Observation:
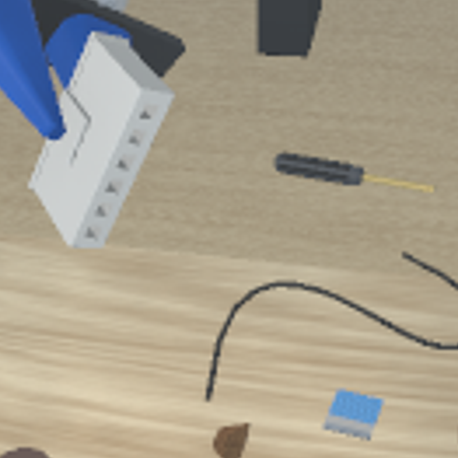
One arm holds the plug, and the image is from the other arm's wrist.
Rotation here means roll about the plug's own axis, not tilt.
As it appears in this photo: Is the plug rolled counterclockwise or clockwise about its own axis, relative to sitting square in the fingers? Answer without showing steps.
Counterclockwise
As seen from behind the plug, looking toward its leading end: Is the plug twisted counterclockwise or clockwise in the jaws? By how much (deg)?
Clockwise, 9°
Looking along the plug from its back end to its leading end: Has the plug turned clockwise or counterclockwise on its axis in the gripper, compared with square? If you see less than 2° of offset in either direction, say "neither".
Clockwise
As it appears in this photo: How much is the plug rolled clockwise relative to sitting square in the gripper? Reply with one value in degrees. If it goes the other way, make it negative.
-9
